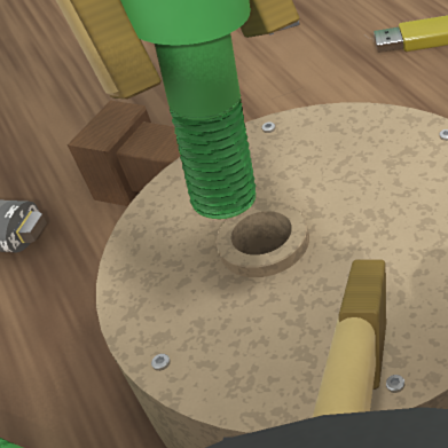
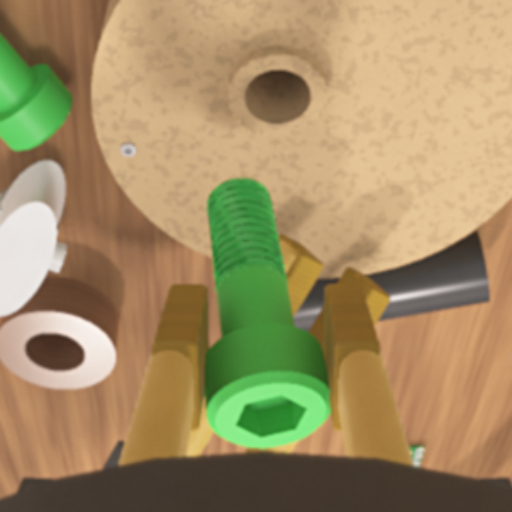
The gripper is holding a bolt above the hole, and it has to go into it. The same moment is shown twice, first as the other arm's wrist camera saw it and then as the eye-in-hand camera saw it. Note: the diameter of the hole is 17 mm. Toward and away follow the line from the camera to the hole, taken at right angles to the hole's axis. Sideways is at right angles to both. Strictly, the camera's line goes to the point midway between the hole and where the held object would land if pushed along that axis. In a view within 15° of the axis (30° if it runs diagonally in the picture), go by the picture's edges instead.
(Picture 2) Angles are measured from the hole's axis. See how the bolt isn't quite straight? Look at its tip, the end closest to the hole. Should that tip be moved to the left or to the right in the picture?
Right

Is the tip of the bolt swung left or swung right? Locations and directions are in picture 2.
It's swung left.

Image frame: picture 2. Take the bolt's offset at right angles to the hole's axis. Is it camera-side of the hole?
No.

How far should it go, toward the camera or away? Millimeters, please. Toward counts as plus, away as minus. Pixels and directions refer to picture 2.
+10.9 mm

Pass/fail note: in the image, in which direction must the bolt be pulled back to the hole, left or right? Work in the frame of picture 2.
Right

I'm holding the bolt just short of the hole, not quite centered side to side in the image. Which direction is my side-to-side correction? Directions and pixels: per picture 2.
Rightward.

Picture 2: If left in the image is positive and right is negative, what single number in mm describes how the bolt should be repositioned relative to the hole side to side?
-10.2 mm
